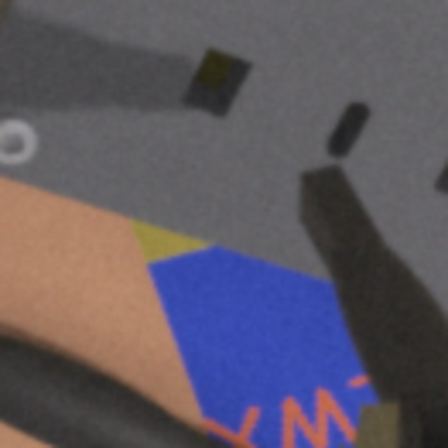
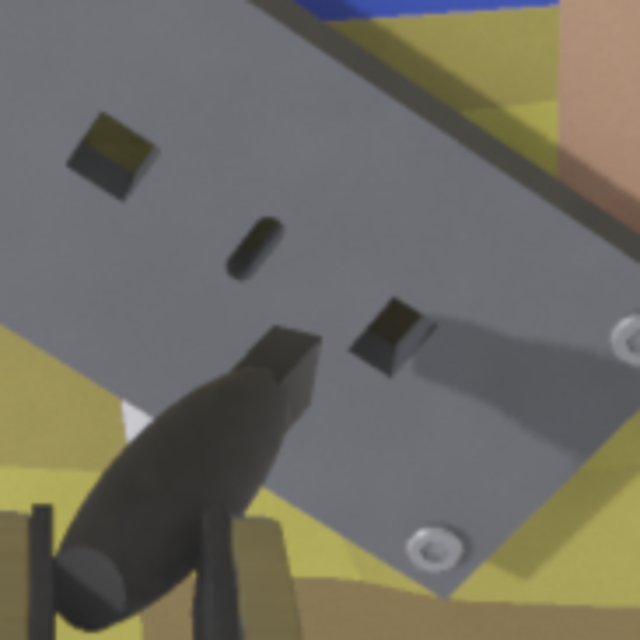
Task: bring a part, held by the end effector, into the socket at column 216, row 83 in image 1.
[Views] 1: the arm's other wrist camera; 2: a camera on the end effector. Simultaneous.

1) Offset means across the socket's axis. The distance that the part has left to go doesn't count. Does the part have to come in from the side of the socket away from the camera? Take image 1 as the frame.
Yes

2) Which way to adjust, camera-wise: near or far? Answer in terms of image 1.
Near.

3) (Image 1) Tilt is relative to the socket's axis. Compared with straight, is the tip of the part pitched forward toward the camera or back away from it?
The tip is pitched forward toward the camera.

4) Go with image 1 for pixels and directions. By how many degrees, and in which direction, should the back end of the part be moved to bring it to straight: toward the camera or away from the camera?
11°, toward the camera

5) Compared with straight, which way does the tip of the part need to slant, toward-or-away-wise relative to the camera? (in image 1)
Away from the camera

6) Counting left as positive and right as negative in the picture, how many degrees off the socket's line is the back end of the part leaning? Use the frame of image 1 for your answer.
-12°

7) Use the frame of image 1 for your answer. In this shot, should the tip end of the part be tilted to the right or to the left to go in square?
It should be tilted to the right.

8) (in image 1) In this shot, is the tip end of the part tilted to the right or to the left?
It's tilted to the left.

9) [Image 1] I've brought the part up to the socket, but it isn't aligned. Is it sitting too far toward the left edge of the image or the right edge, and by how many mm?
The right edge, 8.2 mm

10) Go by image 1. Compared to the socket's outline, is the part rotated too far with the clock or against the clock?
against
